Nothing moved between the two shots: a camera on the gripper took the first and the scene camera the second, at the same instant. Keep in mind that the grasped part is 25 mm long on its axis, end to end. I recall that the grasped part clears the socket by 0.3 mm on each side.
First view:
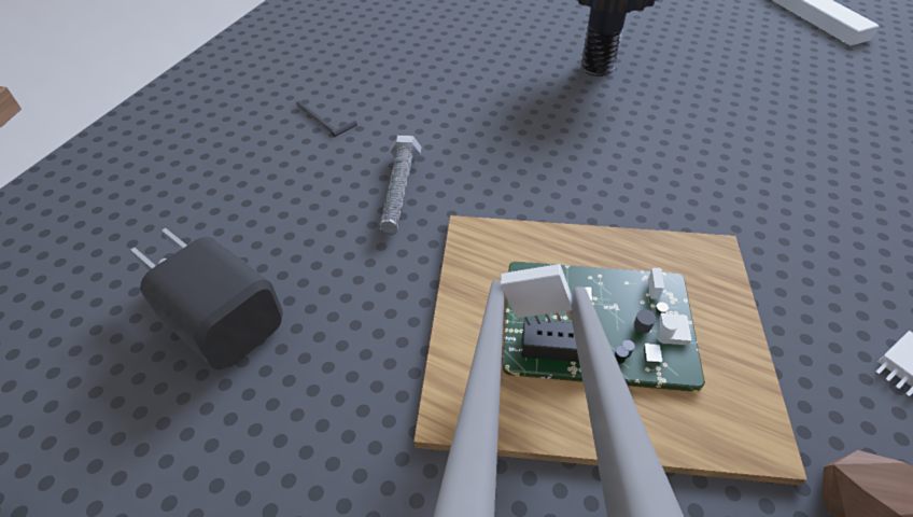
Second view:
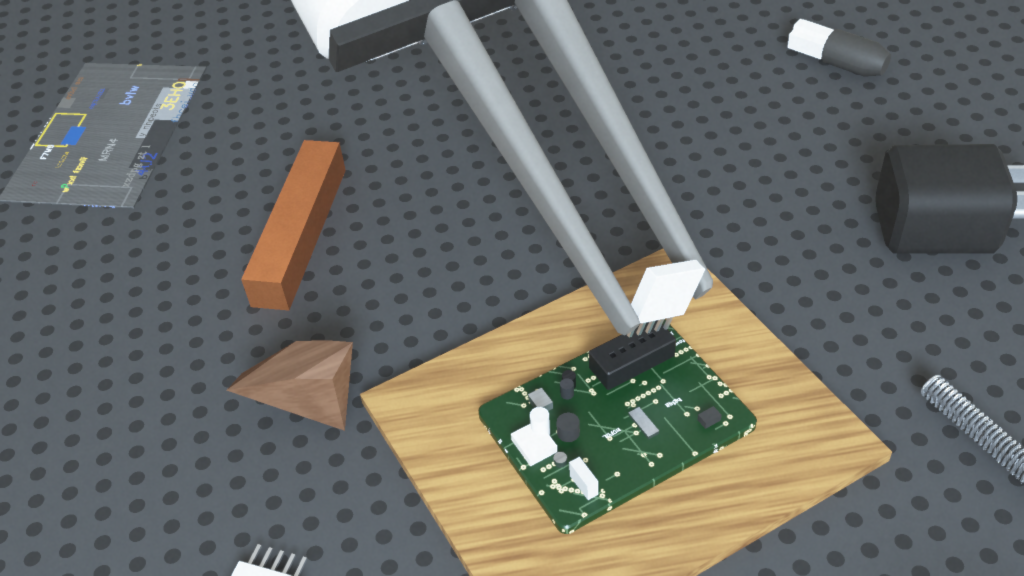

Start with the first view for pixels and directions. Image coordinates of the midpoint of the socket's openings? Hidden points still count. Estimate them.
(560, 334)

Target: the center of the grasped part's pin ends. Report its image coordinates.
(549, 321)

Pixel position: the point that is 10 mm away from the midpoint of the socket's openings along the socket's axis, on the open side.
(564, 317)

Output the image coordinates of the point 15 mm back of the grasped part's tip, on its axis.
(537, 293)

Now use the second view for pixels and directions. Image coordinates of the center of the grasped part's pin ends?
(647, 332)

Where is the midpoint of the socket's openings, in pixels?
(632, 344)

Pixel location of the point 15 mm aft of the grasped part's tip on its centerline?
(665, 293)

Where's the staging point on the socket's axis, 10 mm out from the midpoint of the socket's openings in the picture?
(633, 322)

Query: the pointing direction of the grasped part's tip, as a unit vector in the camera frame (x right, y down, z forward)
[-0.26, 0.76, 0.59]

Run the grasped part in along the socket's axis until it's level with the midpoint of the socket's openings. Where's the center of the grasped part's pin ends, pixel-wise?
(647, 342)

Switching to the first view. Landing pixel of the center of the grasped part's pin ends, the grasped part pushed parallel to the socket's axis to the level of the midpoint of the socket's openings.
(548, 329)

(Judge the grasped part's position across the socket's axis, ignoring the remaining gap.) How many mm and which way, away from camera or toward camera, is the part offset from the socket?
0.8 mm away from the camera.

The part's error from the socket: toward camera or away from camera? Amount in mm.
Away from camera, 0.8 mm.

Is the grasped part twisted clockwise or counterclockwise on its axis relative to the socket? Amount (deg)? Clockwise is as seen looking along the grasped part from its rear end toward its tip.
0°

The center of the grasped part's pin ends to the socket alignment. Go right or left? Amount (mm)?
4.4 mm right

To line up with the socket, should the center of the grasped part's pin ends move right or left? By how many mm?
4.4 mm right

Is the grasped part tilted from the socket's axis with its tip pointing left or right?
right

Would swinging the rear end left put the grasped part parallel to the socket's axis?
no

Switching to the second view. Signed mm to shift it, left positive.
4.3 mm

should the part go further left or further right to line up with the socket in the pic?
further left
